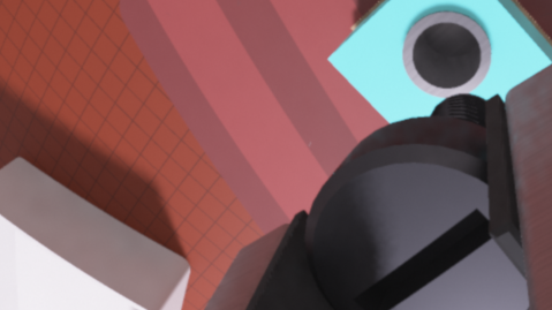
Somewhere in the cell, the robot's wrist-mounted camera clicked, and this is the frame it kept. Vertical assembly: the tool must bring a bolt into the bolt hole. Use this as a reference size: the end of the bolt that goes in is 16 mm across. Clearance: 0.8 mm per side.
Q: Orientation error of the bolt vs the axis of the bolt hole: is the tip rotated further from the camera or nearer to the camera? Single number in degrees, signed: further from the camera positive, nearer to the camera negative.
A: 5
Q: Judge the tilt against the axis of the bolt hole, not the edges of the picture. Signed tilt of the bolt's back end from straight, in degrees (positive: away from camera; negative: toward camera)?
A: -5°
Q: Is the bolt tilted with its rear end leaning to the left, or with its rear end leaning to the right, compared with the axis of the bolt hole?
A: Left
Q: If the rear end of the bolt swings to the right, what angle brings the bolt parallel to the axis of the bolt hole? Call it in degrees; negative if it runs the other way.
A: 5
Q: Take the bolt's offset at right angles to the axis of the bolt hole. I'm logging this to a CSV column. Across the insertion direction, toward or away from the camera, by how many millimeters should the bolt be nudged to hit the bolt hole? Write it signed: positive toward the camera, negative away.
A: 6.4
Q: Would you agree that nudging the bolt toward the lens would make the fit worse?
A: No
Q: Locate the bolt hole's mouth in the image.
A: [446, 56]
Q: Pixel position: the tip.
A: [465, 128]
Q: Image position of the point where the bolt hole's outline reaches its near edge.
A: [450, 22]
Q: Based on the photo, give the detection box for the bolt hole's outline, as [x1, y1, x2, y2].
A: [412, 22, 481, 88]
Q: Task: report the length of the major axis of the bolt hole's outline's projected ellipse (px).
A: 69 px
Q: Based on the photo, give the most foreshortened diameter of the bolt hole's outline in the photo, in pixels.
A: 66 px
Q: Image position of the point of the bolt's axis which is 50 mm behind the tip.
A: [428, 249]
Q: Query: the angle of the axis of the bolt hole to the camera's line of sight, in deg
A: 16°
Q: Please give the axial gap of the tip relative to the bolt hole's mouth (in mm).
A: 29.4 mm
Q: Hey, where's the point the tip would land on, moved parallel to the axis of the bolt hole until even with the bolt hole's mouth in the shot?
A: [468, 82]
